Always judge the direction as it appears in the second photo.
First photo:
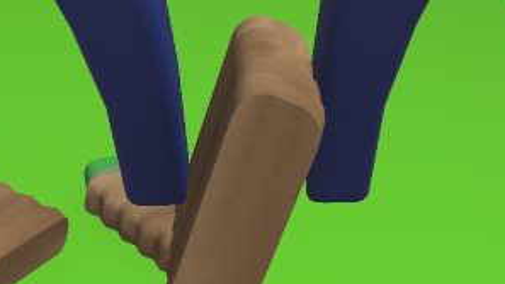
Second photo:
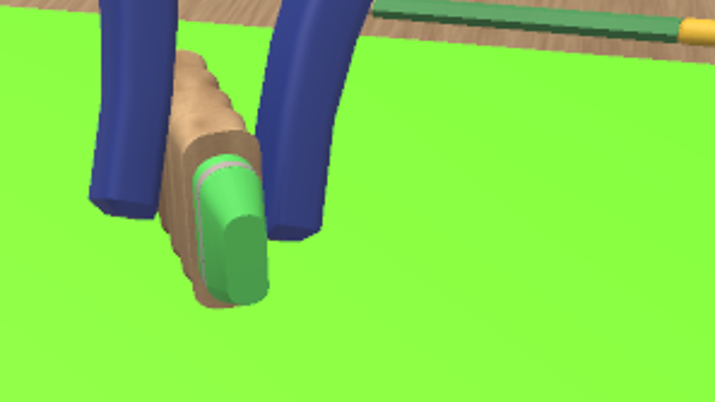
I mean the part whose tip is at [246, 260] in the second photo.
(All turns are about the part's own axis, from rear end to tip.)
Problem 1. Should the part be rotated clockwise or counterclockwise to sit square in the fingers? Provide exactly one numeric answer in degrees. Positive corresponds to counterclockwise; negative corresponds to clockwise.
-21
